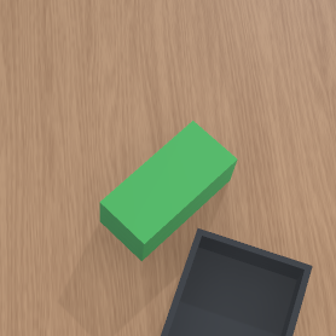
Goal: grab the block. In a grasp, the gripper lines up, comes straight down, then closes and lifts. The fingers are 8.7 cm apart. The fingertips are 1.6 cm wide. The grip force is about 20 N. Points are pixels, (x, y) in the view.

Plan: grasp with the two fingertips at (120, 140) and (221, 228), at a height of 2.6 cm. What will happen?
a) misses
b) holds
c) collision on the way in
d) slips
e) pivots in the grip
b
